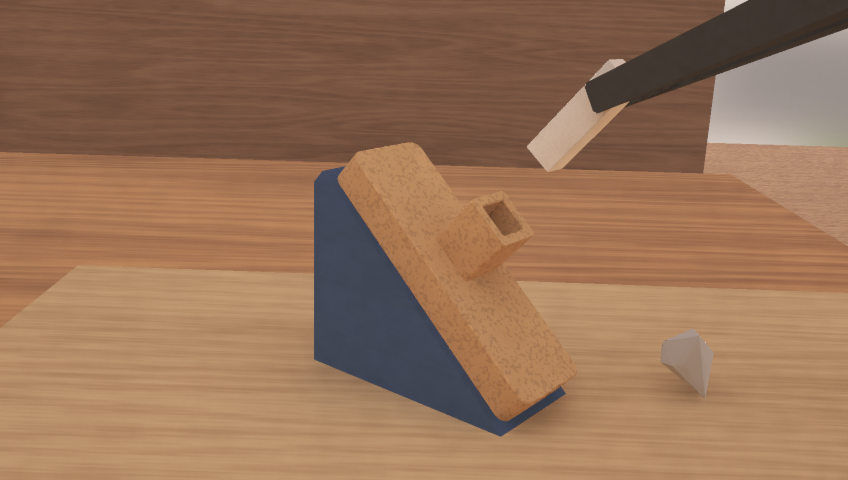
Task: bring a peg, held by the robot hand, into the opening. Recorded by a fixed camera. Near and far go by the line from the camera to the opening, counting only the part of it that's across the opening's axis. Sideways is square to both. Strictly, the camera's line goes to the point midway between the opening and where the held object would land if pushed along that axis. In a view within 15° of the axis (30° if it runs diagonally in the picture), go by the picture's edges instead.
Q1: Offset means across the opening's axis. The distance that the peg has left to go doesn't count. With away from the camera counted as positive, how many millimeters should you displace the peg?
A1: -21 mm
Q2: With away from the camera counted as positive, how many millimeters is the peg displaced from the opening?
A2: 21 mm
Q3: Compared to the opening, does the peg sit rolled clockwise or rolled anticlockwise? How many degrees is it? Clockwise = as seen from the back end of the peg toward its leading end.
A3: Anticlockwise, 2 deg
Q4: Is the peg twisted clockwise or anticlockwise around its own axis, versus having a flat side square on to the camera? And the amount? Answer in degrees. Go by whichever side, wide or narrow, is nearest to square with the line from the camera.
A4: Clockwise, 15 deg
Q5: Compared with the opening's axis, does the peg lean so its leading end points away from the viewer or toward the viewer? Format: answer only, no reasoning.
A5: Toward
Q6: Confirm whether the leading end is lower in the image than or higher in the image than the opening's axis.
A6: Higher
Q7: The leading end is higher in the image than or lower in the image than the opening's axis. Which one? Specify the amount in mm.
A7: Higher, 5 mm
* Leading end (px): (544, 157)
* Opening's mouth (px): (503, 217)
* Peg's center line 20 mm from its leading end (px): (582, 118)
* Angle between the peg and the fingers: 23 deg
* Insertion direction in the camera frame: [-0.55, 0.57, 0.61]
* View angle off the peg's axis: 66 deg
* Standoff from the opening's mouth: 16 mm
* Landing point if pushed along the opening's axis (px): (516, 185)
